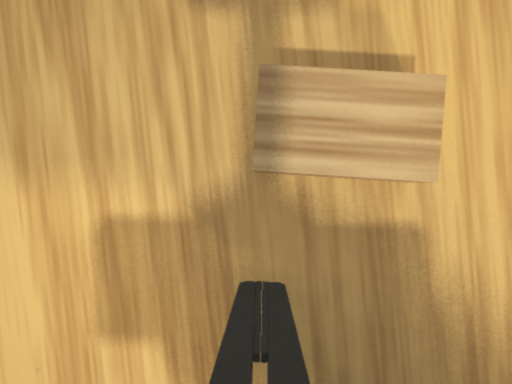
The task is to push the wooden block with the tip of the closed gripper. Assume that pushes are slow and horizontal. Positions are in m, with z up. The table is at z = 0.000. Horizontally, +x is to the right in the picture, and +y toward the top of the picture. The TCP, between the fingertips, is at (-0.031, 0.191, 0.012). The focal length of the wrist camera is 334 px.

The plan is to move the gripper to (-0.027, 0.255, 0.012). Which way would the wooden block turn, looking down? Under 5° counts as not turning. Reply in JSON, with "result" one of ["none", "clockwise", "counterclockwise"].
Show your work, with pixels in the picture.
The push goes from (262, 285) to (272, 121).
In the picture, it goes mostly up.
The center of mass is at (339, 129).
The push's line passes left of the center of mass.
Pushing up, left of the center of mass, turns it clockwise.
Answer: {"result": "clockwise"}
